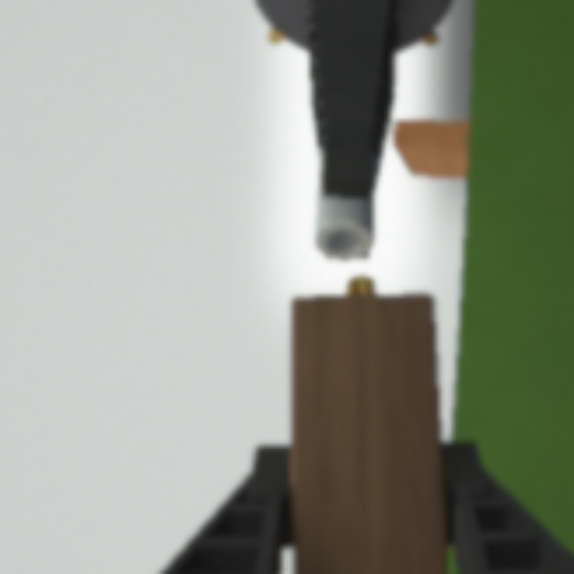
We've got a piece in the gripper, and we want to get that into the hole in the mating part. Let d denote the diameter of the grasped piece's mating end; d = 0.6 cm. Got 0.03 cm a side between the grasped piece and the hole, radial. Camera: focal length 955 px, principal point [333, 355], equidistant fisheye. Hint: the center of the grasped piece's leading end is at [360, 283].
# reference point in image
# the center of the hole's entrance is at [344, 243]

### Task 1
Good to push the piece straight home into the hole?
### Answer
No. Swing the piece's tail end 2.2° away from the camera, pivoting on its leading end. Shift the piece 3 mm left and 2 mm away from the camera. Then guide it straight in.
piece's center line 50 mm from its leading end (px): [368, 524]
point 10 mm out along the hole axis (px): [342, 282]
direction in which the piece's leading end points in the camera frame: [-0.01, -0.80, 0.60]
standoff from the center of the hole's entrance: 12 mm
